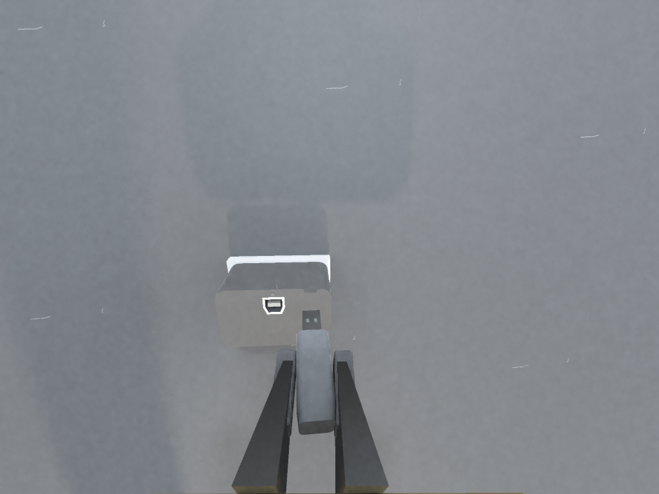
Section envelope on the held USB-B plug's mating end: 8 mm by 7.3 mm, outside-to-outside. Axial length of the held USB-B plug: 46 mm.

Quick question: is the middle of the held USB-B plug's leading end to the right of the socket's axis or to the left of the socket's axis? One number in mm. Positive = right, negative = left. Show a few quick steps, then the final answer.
Tip at [310, 315], socket at [273, 305]
Gap along the axis ≈ 12.3 mm
Pushed straight in, it lands at [310, 299]
Its miss has a component of 36.1 px right
Scale that way ≈ 1.99 px/mm
Offset = 36.1 / 1.99 = 18.1 mm
=> 18.1

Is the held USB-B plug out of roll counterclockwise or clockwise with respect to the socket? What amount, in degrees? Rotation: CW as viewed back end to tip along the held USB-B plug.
clockwise, 2°

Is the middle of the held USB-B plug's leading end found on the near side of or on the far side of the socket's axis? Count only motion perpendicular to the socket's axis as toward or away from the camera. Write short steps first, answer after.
Tip at [310, 315], socket at [273, 305]
Gap along the axis ≈ 12.3 mm
Pushed straight in, it lands at [310, 299]
Its miss has a component of 8.6 px to the near side
Scale that way ≈ 1.64 px/mm
Offset = 8.6 / 1.64 = 5.2 mm
=> near side

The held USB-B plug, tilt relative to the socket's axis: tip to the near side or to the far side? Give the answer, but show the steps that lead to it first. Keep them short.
If it were straight, the held USB-B plug would be seen about 38° from end-on
It's seen about 52° from end-on
Its back end leans 52 - 38 = 14° to the far side, so its tip points to the near side
=> near side

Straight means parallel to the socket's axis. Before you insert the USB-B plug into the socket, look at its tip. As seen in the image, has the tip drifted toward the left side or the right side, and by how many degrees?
The left side, 4 degrees

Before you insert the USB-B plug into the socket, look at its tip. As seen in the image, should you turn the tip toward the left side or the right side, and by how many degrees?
The right side, 4 degrees

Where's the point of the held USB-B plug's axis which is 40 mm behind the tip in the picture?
[315, 407]

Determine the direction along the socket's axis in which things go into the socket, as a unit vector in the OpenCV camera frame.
[-0.07, -0.40, 0.91]

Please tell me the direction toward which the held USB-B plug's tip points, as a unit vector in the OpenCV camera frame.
[-0.10, -0.61, 0.78]

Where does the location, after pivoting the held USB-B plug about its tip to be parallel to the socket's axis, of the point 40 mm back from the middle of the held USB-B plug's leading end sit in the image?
[311, 391]
